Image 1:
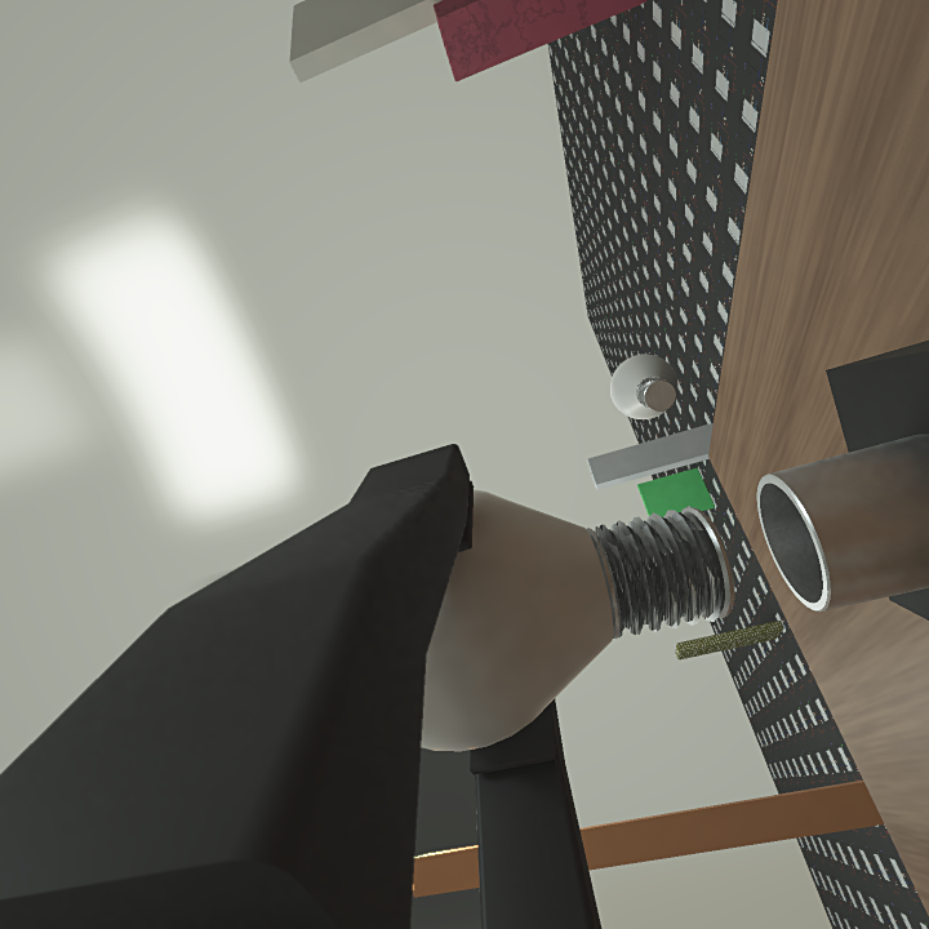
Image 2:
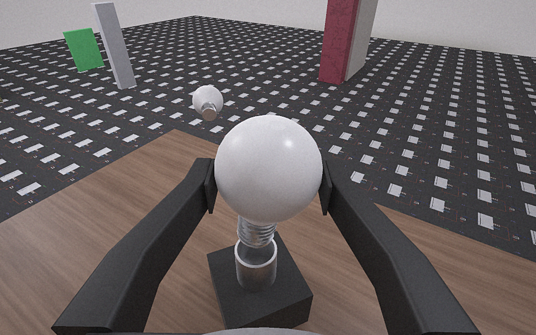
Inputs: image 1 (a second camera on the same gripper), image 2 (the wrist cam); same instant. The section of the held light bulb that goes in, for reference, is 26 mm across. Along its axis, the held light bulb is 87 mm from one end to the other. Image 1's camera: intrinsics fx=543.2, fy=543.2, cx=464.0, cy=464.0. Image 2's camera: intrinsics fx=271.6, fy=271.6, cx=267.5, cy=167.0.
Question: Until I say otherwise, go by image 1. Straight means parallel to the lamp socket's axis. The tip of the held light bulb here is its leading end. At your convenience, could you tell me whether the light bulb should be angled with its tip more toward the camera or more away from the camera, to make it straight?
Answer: Toward

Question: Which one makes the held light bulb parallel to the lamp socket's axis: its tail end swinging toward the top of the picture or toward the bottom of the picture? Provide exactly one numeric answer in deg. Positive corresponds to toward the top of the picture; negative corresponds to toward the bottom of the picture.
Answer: -3

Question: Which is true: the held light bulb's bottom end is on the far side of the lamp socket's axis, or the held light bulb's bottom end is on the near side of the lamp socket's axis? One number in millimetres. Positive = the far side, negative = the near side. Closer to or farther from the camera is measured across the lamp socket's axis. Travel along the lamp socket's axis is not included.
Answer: +0.4
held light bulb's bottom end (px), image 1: (708,560)
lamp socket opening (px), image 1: (788,541)
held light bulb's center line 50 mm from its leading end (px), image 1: (491,603)
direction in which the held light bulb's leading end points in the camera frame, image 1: [0.98, -0.20, -0.02]
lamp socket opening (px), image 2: (255,248)
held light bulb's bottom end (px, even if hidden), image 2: (255,232)
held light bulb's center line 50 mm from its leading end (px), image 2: (265,181)
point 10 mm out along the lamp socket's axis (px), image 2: (255,239)
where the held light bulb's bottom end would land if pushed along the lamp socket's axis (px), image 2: (255,248)
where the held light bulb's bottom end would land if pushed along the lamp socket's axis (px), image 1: (787,541)

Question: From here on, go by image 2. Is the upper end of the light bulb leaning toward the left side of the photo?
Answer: No

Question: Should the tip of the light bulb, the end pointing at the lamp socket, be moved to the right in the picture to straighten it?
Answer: Yes
